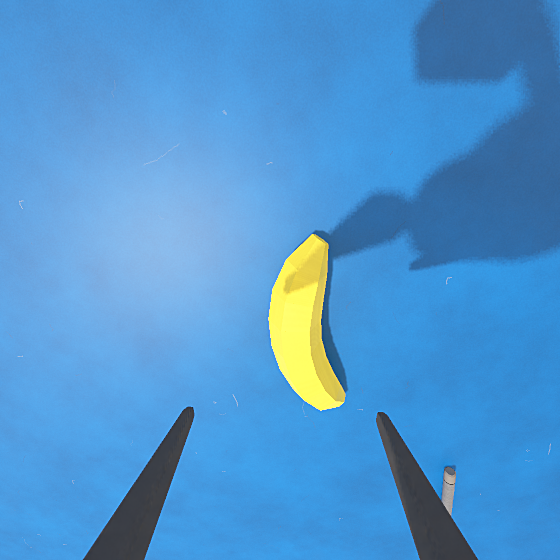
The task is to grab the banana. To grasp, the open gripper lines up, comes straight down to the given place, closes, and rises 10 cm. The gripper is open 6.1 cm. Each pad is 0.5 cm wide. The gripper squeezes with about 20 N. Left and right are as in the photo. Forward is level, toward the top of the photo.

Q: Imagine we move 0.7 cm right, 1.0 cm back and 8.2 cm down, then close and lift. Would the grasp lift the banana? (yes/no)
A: yes

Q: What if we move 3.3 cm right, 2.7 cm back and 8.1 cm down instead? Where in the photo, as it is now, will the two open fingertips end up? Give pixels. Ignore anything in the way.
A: (289, 339) and (384, 341)

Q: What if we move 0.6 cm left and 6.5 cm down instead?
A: (221, 315) and (331, 317)

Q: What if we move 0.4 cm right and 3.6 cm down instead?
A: (228, 346) and (361, 349)

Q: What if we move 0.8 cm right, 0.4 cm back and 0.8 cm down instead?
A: (223, 401) and (390, 406)

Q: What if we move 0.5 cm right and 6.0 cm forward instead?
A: (184, 234) and (429, 237)
